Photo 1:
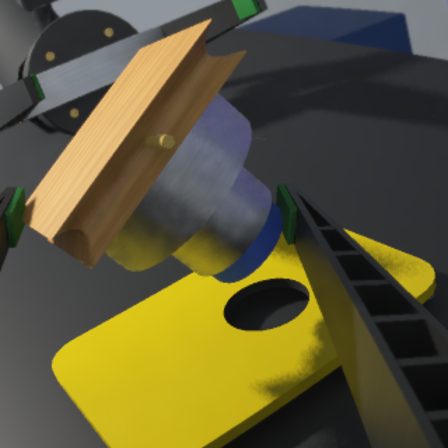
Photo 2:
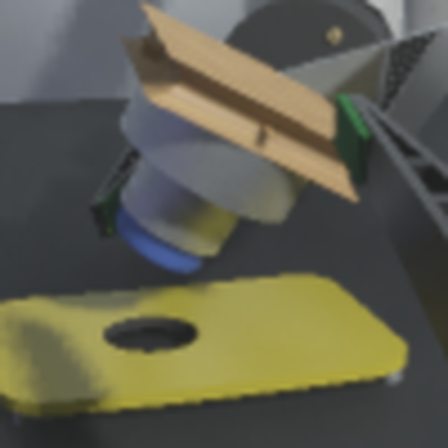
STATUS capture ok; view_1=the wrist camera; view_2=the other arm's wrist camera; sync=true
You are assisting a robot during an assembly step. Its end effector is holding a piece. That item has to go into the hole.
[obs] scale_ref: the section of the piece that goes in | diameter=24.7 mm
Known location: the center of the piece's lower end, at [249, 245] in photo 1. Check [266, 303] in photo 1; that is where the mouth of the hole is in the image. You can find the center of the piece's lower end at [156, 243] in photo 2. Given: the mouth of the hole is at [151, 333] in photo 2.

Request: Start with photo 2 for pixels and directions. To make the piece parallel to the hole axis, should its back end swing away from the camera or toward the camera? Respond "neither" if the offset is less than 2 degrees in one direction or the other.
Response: Away
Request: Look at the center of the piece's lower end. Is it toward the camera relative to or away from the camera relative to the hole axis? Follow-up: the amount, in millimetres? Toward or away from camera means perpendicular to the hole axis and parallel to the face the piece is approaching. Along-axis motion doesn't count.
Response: Away, 5.0 mm
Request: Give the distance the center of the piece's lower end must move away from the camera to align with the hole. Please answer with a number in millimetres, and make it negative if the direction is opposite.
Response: -5.0
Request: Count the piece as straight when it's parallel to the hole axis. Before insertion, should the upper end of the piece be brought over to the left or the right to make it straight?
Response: left
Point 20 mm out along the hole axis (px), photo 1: [249, 243]
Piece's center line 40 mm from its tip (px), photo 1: [132, 151]
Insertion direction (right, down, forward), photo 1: [0.30, 0.87, 0.39]
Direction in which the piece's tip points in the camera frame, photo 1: [0.75, 0.58, 0.32]
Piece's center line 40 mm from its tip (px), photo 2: [237, 111]
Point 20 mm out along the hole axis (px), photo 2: [149, 259]
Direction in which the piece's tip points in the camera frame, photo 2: [-0.47, 0.83, 0.29]
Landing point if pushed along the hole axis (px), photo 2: [157, 326]
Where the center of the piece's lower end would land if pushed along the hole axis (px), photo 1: [268, 313]
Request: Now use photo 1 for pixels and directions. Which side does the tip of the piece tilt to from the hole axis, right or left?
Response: Right
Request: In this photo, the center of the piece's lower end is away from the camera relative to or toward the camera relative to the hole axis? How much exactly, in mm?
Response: Toward, 5.2 mm
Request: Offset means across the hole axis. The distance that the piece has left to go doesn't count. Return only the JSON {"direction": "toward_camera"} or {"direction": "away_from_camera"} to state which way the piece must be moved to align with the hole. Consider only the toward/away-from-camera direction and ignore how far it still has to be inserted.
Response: {"direction": "away_from_camera"}
